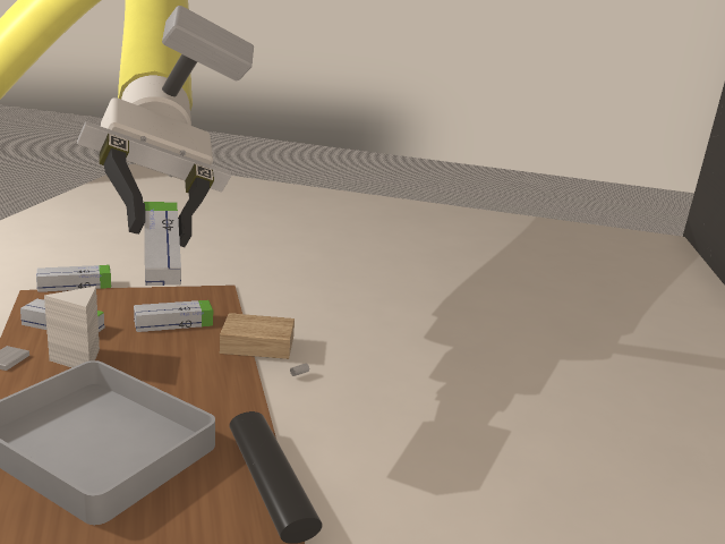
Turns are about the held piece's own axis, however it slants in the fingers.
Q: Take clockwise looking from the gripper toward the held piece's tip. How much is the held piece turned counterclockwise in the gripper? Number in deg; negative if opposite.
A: -22
